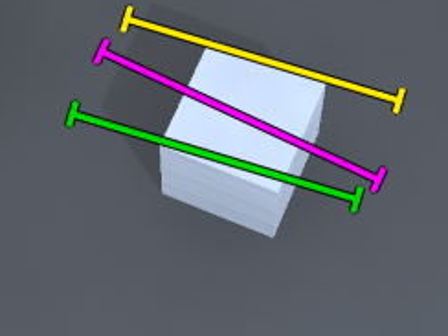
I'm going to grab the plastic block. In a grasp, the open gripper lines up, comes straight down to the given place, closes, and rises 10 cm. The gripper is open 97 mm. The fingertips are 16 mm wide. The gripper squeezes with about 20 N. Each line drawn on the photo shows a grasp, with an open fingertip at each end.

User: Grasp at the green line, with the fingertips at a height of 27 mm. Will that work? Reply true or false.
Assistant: true
